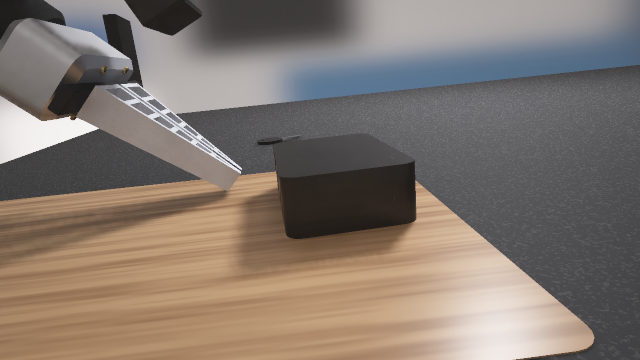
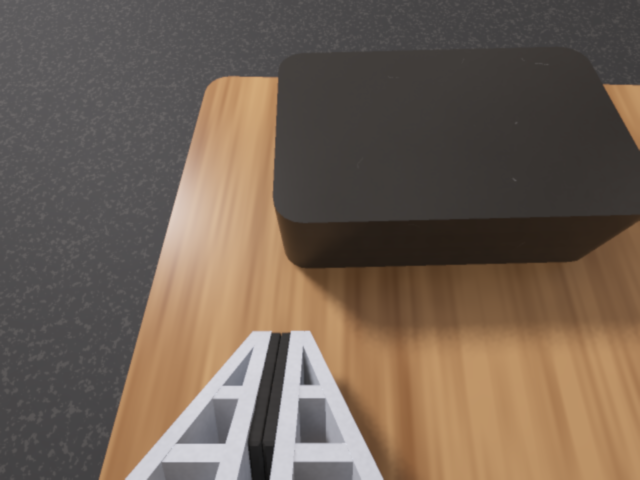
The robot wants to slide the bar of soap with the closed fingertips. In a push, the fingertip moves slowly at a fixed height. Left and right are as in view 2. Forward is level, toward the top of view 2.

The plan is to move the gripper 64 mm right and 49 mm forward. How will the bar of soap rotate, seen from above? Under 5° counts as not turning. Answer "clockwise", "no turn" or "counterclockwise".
counterclockwise

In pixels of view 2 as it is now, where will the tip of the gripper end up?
(500, 186)

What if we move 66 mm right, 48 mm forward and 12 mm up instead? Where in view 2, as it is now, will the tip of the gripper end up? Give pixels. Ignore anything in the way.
(528, 163)

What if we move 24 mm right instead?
(382, 354)

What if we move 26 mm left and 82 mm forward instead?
(218, 111)
